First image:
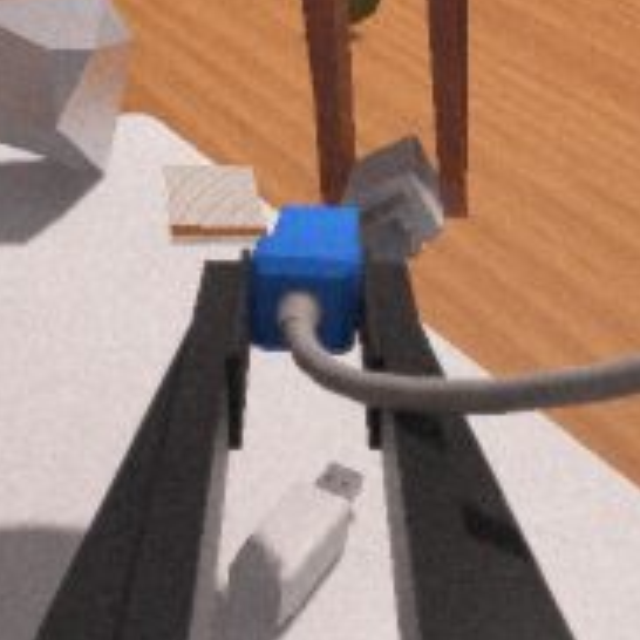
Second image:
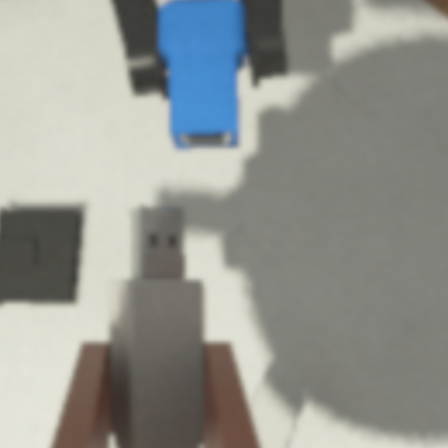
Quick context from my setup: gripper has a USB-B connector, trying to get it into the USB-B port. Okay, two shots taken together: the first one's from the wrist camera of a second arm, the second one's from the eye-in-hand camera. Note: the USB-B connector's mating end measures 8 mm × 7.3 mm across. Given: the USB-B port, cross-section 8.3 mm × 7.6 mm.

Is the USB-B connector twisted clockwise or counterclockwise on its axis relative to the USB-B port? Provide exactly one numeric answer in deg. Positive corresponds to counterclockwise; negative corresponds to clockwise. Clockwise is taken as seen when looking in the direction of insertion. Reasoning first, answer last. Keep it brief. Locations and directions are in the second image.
Across its leading end, its midline runs from (131, 208) to (175, 210)
Matched to the USB-B port, that would run from (130, 209) to (177, 208)
So it's rolled about 29° clockwise
Answer: -29
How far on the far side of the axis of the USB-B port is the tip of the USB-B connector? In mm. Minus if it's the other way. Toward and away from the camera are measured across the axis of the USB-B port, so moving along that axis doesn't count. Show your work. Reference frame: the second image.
The second image: leading end at (153, 209), USB-B port at (206, 140)
The first image: leading end at (387, 245), USB-B port at (319, 240)
Let g be the gap along the axis, d the offset away from the second image's camera, and s the offset to the right in the second image
s ≈ -8.9 mm
In the second image it looks 11.4 mm out along the axis: 0.96 g + 0.27 d + 0.01 s = 11.4
In the first image it looks 2.0 mm out along the axis: 0.39 g - 0.87 d - 0.29 s = 2.0
Solving: g = 10.5 mm, d = 5.4 mm
Answer: +5.4
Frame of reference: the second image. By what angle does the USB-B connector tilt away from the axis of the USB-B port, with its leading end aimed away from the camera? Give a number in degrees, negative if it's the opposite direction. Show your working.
If it were straight, the USB-B connector would be seen about 79° from end-on
It's seen about 82° from end-on
Its rear end leans 82 - 79 = 3° away from the camera, so its leading end points toward the camera
Answer: -3
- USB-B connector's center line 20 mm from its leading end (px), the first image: (393, 206)
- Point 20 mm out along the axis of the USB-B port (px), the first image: (332, 192)
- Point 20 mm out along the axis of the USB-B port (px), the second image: (208, 260)
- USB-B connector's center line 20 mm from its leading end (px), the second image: (155, 327)
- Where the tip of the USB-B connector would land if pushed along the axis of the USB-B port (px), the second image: (153, 149)
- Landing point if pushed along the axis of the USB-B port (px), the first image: (383, 272)
